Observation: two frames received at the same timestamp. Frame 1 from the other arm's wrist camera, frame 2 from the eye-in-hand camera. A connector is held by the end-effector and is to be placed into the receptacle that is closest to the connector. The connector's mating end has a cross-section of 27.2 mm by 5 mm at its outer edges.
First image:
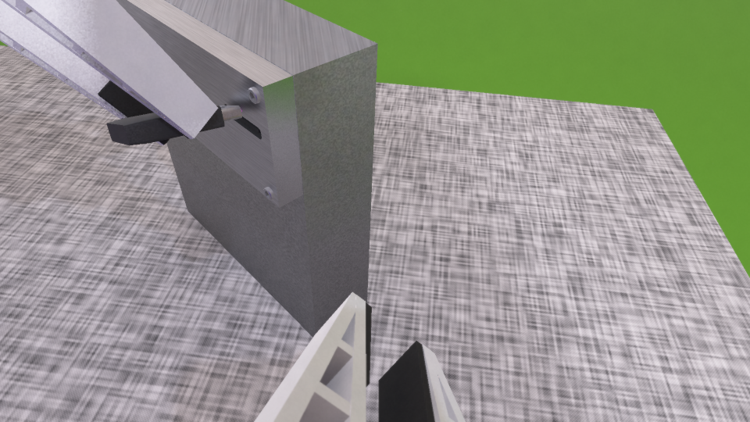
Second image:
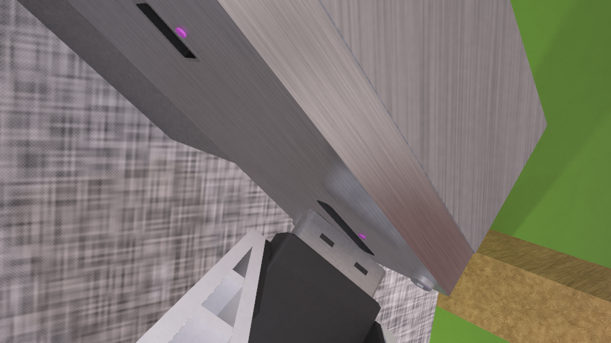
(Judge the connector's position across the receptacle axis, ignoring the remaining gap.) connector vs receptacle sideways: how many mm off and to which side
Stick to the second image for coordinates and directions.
2 mm, right
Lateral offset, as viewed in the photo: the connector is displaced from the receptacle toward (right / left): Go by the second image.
Right
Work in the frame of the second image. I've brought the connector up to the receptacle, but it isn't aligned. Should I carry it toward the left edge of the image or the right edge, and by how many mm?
The left edge, 2 mm
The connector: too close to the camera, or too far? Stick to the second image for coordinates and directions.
Too close
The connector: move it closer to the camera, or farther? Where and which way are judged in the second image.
Farther
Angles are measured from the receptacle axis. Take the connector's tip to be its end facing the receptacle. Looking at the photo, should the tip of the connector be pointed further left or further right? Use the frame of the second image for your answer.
It should be pointed further right.
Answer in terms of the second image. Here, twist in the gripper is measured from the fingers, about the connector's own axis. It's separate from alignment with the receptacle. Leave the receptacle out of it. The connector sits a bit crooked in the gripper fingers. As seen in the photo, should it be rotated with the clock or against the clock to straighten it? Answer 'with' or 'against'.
against
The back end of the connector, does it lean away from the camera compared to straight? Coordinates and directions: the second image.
No
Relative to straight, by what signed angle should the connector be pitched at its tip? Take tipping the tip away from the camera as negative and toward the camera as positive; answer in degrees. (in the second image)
+8.6°
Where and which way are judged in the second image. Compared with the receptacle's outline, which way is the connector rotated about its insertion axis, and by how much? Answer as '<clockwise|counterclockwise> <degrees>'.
counterclockwise 24.1
